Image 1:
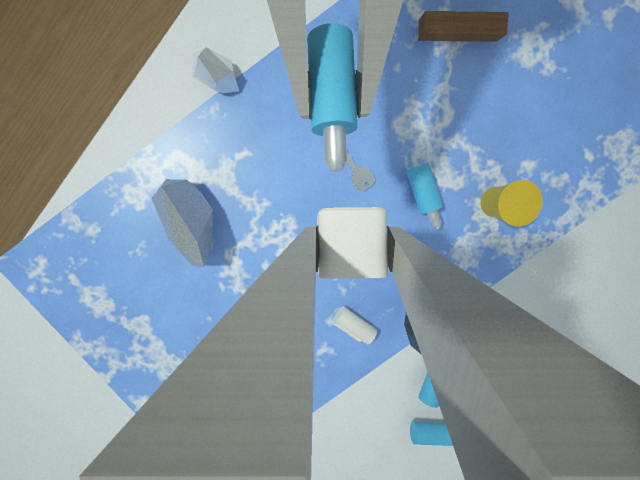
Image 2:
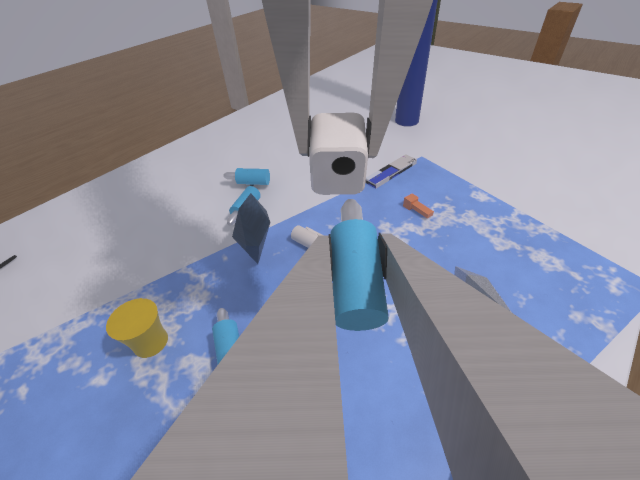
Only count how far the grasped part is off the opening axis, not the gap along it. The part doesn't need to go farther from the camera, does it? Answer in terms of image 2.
No, it doesn't.

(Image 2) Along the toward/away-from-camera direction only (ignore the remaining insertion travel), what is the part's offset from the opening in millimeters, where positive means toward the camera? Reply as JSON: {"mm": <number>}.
{"mm": -7.1}

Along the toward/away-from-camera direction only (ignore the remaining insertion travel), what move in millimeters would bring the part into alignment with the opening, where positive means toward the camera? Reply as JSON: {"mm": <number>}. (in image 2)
{"mm": 7.1}

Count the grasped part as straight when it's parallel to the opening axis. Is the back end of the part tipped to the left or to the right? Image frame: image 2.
right

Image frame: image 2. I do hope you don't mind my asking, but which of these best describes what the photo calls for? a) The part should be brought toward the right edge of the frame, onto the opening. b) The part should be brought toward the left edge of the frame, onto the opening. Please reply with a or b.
b

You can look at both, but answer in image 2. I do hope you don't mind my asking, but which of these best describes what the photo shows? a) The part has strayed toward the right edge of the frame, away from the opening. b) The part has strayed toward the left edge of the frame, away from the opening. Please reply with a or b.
a

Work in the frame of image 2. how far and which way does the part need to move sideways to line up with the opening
2.8 mm left
